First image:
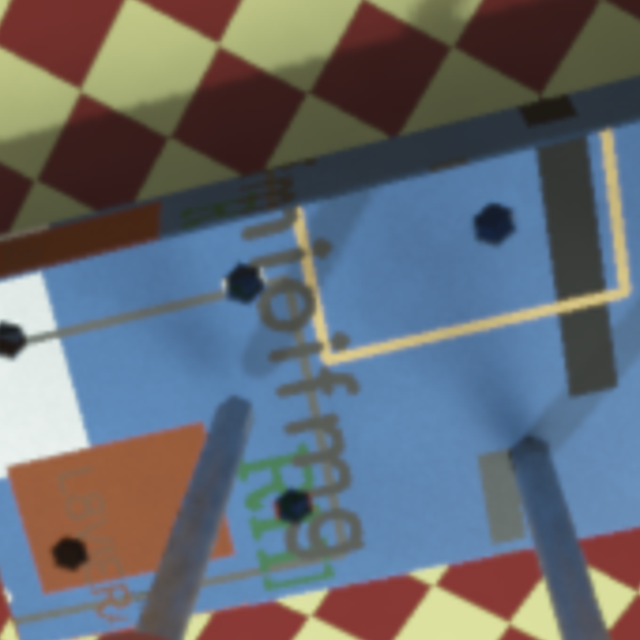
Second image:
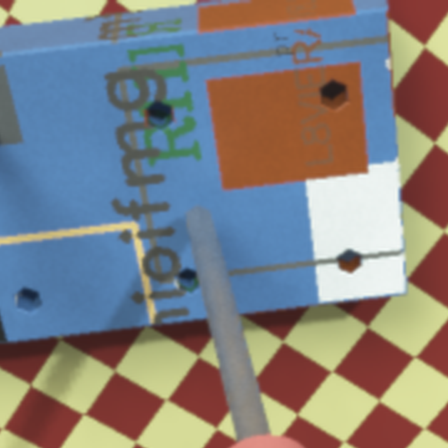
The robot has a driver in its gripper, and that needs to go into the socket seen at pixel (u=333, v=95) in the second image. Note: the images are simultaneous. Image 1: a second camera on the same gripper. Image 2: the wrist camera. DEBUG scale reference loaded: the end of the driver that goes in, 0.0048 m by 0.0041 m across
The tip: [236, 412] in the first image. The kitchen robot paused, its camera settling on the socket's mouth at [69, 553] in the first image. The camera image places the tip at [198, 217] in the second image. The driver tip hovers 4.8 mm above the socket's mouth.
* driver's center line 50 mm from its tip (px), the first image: [175, 588]
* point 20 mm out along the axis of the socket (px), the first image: [58, 629]
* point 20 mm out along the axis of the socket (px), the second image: [343, 138]
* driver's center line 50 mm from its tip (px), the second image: [239, 378]
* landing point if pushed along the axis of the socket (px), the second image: [198, 206]
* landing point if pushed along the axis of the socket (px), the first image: [236, 397]

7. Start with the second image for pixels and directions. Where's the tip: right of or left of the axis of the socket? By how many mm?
left, 25 mm

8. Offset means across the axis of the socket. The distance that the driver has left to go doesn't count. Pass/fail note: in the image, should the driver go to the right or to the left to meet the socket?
To the right

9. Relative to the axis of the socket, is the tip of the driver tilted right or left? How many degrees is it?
left, 6°

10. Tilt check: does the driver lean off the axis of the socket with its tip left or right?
left

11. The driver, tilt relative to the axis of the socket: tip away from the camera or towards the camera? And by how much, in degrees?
towards, 4°

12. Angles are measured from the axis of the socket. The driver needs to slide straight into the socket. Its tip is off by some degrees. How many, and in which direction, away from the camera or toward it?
4 degrees, toward the camera.

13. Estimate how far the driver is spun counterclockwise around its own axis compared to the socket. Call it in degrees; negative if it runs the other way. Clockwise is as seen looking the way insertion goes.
-5

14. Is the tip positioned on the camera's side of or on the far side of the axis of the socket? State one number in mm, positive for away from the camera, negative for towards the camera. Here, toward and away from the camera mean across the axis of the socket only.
17

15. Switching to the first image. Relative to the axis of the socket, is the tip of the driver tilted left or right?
right
